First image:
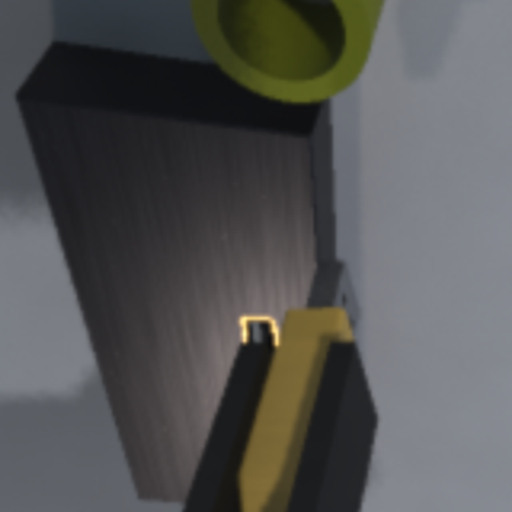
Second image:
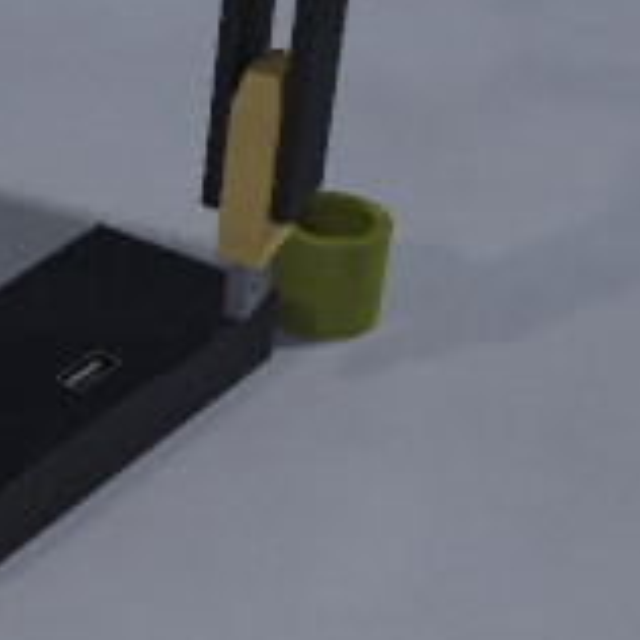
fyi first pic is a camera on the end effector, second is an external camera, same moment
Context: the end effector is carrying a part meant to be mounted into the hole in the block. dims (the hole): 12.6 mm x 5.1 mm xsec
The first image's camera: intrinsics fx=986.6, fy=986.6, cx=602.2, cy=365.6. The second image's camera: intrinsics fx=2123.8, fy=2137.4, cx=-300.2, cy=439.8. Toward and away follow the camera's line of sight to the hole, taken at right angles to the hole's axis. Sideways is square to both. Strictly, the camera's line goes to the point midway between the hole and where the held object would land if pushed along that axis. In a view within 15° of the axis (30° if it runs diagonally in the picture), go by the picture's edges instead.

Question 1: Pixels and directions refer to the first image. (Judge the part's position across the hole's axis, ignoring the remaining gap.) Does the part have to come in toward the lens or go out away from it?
out
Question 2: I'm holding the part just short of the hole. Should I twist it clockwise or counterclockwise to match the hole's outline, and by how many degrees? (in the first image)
Clockwise, 11 degrees.
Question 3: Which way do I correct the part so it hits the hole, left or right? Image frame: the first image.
left
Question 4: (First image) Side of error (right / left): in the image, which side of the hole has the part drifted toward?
Right
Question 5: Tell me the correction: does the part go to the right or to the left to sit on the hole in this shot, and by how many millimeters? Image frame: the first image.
To the left, 10 millimeters
